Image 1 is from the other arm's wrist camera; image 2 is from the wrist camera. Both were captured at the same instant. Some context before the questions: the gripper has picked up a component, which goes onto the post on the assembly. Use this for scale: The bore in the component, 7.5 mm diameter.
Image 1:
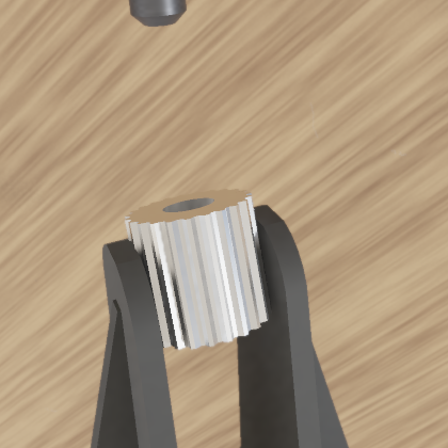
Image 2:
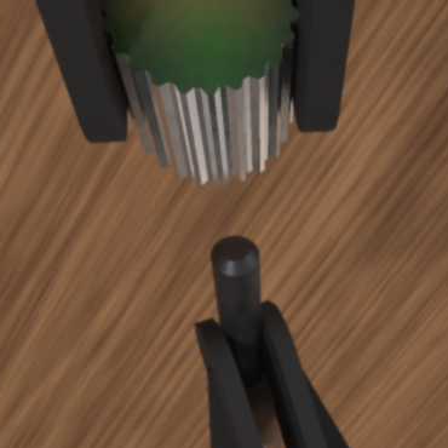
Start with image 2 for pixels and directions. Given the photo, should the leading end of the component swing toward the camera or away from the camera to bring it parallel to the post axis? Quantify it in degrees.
14° toward
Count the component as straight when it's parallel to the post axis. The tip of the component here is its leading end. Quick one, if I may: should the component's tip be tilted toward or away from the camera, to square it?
Toward
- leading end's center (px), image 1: (188, 205)
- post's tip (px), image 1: (160, 23)
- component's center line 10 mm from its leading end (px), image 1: (201, 271)
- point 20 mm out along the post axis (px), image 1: (175, 167)
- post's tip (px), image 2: (234, 249)
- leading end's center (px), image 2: (212, 110)
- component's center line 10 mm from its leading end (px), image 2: (205, 53)
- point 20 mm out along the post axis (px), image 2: (226, 149)
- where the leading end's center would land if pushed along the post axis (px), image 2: (226, 249)
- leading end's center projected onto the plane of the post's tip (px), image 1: (169, 22)
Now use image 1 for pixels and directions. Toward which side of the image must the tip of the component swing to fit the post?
Right
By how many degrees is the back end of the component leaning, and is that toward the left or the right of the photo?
4°, toward the right.
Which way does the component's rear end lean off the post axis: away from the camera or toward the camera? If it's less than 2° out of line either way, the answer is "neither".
toward
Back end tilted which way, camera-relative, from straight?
Toward the camera.
